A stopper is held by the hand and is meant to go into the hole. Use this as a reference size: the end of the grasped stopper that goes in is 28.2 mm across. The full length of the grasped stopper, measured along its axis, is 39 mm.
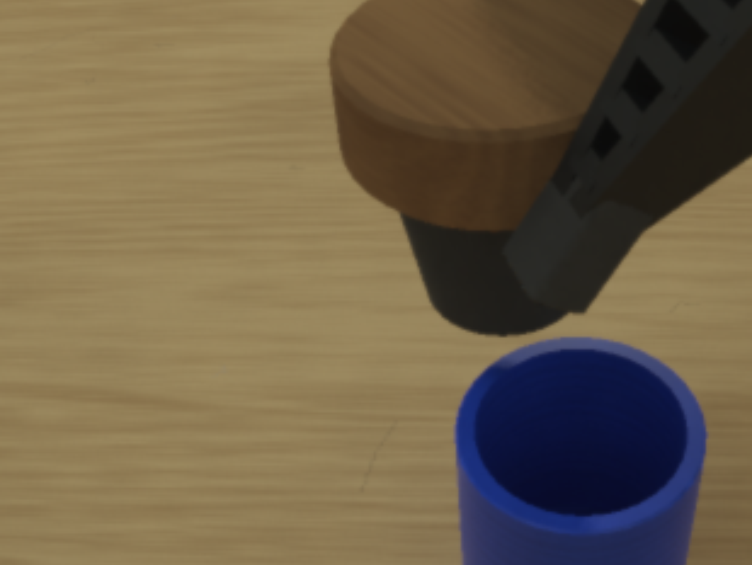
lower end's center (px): x=505, y=281
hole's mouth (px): x=581, y=428
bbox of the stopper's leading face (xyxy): [426, 231, 583, 336]
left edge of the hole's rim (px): x=474, y=426
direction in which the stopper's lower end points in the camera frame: [0.01, 0.66, 0.75]
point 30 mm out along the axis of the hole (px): x=590, y=270
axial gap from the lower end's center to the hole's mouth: 11.6 mm
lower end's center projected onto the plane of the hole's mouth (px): x=505, y=339

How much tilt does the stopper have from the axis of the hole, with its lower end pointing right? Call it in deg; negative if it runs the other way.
2

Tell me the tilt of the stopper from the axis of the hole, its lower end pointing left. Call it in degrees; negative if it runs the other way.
-2

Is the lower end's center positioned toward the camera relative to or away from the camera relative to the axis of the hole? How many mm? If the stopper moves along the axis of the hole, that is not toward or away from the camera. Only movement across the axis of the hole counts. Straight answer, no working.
away, 15.9 mm

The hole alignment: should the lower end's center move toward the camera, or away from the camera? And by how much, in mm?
toward, 15.9 mm

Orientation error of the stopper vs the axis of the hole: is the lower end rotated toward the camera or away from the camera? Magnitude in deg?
toward, 3°

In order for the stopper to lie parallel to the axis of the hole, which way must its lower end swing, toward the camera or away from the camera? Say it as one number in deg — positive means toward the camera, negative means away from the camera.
-3
